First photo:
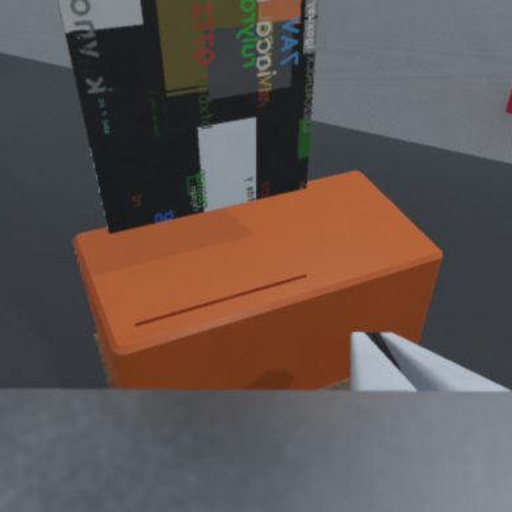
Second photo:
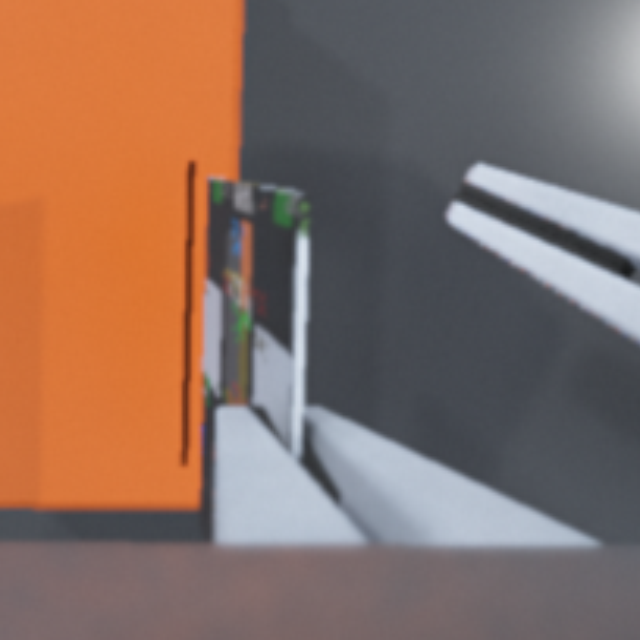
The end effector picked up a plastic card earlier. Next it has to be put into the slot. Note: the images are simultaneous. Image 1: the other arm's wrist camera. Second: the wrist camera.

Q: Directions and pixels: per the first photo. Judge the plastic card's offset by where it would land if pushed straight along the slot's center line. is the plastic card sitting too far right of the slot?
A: no
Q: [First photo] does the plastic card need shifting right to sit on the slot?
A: yes
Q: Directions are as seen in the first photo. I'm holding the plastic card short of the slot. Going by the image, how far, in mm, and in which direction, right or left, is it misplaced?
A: 2 mm, left
